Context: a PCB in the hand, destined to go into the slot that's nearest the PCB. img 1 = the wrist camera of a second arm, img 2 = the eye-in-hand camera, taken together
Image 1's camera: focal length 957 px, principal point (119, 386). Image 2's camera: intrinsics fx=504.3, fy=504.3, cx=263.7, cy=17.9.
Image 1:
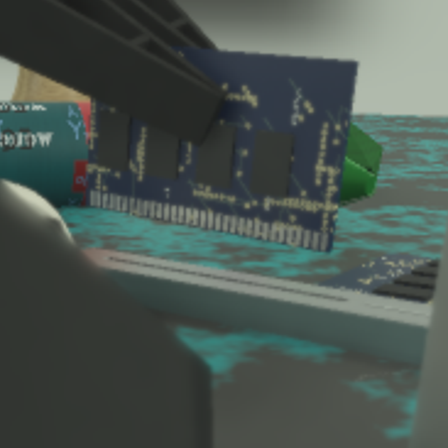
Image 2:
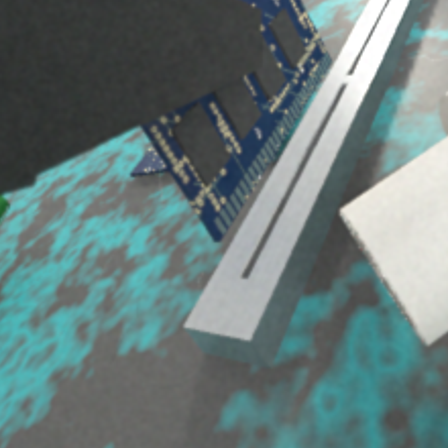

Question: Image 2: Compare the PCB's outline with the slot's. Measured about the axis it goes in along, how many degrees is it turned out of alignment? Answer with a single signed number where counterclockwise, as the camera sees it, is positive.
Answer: +2.4 degrees
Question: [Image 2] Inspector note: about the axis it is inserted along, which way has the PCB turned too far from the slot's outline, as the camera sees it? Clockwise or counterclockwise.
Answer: counterclockwise
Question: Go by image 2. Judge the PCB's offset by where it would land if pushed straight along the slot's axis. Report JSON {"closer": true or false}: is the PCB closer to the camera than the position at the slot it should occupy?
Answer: {"closer": true}
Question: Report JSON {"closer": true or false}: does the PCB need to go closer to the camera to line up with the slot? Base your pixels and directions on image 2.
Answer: {"closer": false}
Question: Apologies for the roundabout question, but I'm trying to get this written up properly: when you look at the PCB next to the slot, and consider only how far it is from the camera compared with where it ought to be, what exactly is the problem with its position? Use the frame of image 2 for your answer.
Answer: It's too close to the camera
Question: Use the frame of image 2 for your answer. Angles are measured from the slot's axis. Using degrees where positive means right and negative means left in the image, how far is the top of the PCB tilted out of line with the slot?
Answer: 1.9°
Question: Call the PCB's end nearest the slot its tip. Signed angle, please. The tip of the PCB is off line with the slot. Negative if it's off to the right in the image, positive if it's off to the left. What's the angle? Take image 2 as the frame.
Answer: 1.9°
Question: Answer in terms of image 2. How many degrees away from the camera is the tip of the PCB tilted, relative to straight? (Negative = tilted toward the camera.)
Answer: -2.6°
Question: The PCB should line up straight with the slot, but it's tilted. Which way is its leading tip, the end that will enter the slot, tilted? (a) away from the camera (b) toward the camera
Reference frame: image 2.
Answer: b
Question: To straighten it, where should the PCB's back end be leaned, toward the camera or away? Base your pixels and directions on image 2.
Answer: It should be leaned toward the camera.
